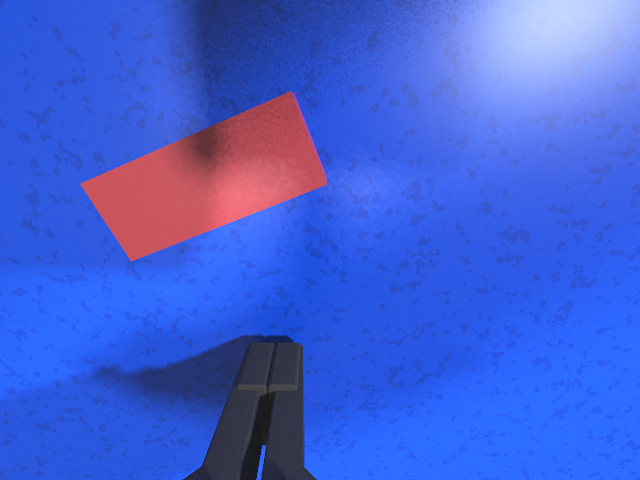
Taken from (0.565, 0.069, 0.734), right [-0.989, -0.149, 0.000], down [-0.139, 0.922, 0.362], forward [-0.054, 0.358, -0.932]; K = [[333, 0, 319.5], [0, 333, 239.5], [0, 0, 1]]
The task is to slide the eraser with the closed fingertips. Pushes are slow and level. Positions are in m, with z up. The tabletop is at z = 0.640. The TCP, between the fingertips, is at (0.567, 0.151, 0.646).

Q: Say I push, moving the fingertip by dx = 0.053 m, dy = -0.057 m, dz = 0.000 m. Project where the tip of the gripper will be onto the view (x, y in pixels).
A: (99, 178)

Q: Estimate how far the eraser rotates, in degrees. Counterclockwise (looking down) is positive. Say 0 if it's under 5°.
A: -49
